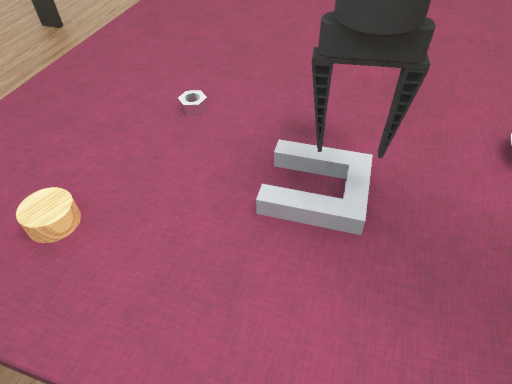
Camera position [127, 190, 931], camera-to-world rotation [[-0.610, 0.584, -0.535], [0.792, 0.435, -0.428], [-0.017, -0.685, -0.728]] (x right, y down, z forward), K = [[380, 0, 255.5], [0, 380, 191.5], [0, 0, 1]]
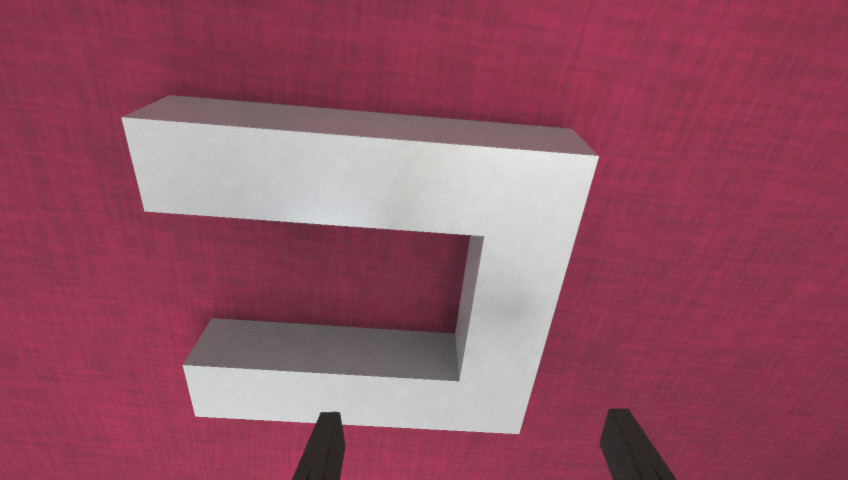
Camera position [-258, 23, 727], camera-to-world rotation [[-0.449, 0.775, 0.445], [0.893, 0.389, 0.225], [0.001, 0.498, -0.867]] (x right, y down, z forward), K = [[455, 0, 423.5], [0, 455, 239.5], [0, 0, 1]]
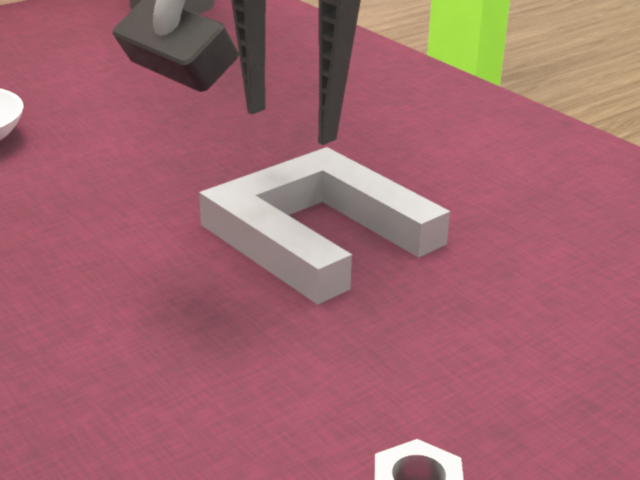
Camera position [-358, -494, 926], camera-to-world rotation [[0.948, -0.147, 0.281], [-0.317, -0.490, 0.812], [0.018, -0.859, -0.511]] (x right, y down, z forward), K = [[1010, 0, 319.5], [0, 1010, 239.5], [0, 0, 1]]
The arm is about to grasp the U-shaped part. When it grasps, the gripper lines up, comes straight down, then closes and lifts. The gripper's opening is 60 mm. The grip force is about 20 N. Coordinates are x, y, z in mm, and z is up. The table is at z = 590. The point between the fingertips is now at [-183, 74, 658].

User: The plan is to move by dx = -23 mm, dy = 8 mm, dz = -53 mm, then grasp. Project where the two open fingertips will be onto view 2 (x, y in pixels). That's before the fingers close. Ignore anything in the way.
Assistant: [419, 248] and [611, 246]

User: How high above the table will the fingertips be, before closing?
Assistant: 15 mm

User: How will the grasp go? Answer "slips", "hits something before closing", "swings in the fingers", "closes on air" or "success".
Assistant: success

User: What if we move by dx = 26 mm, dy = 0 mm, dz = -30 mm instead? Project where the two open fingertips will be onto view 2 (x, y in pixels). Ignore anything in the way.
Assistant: [326, 397] and [518, 395]
